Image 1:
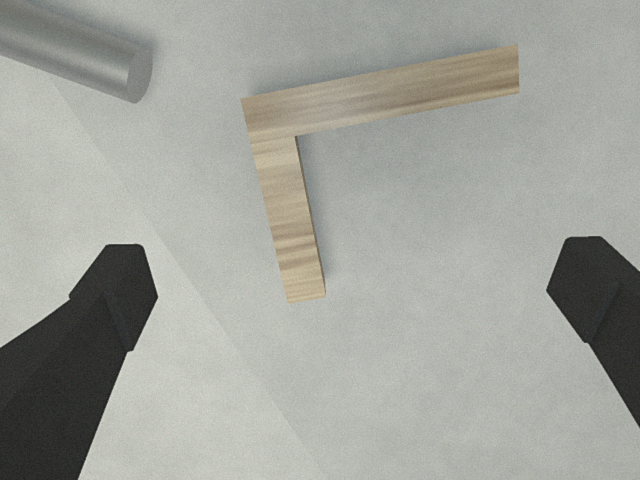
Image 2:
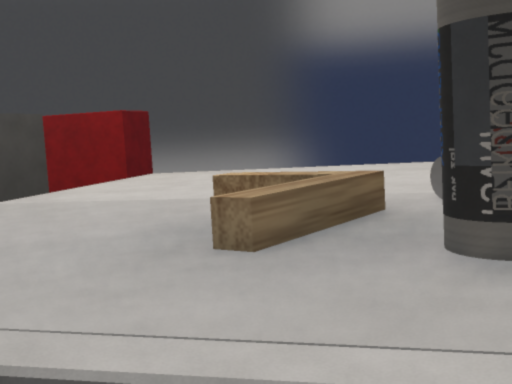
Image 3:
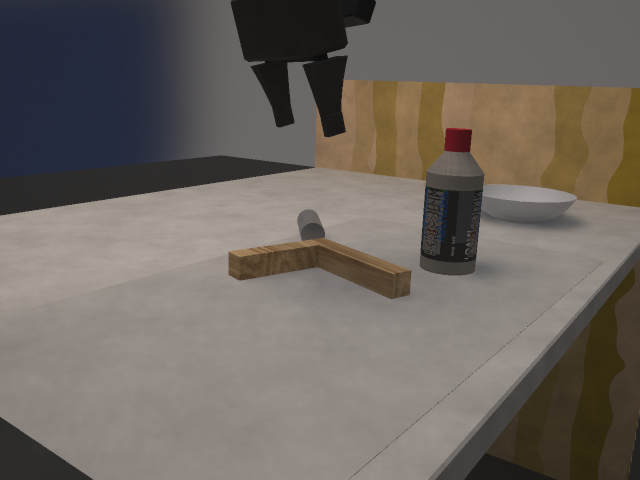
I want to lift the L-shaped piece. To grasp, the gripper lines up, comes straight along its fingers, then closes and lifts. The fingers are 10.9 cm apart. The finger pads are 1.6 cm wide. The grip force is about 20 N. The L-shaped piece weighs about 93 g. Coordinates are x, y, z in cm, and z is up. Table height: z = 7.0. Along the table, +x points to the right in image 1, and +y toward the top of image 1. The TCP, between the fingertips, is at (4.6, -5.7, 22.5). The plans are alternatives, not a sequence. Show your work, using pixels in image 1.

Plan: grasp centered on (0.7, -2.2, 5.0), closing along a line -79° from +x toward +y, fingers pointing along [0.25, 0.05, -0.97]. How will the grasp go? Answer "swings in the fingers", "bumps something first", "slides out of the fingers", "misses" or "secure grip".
Open fingertips: (249, 24) and (288, 197)
Their height above the table: -2.0 cm
Way in: a finger hits the L-shaped piece at (271, 232).
Answer: bumps something first

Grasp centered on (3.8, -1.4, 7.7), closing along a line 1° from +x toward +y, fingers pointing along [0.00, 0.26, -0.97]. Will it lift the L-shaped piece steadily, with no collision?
Open fingertips: (224, 104) and (412, 102)
Their height above the table: 0.7 cm
Way in: a finger hits the L-shaped piece at (420, 111).
Answer: No
